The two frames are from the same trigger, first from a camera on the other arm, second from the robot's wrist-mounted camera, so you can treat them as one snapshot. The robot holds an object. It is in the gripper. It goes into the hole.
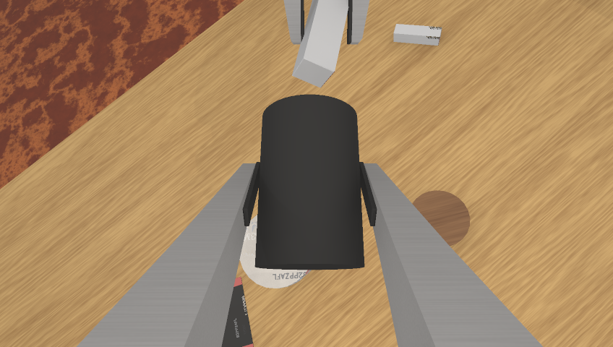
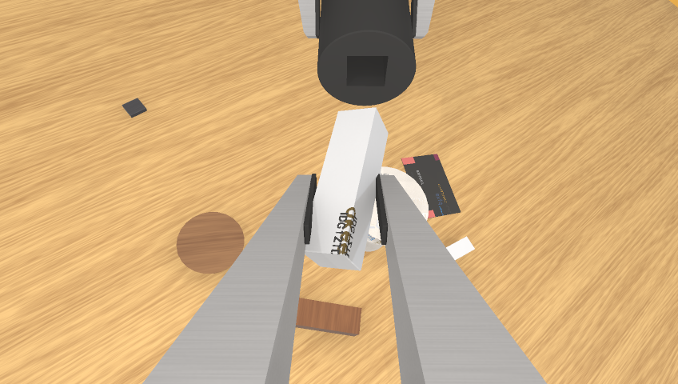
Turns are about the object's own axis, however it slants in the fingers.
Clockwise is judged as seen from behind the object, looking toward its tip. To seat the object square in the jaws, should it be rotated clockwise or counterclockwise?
clockwise
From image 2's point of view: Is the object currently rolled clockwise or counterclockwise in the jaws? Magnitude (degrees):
counterclockwise, 23°
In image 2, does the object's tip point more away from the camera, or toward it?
away
